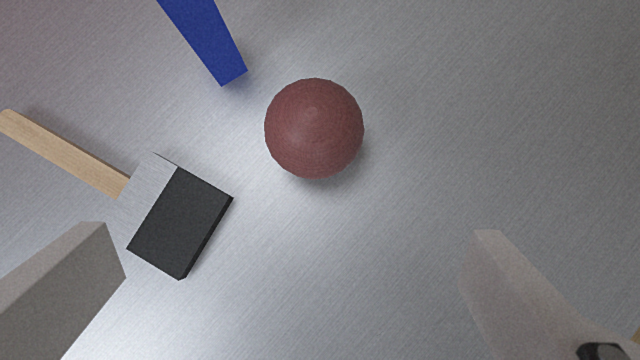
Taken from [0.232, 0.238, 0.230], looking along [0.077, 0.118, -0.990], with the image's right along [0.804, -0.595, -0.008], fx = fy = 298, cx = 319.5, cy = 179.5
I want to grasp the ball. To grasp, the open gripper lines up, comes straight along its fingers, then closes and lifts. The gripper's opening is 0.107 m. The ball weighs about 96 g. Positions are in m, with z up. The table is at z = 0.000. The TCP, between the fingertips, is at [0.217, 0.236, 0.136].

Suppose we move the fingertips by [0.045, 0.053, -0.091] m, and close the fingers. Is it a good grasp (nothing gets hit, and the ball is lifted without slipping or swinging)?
Yes.

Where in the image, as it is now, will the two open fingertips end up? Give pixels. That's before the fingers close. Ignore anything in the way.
[230, 128] and [397, 130]

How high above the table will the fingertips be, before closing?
0.045 m

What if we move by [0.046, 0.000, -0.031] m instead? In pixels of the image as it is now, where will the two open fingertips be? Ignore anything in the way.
[258, 179] and [513, 183]

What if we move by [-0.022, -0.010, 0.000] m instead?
[69, 324] and [428, 333]

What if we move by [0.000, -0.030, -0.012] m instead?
[186, 321] and [506, 329]

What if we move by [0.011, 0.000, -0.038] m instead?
[197, 227] and [443, 232]

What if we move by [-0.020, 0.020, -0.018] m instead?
[74, 234] and [363, 240]

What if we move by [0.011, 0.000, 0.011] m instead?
[122, 230] and [514, 238]

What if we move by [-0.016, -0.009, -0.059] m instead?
[179, 273] and [394, 278]
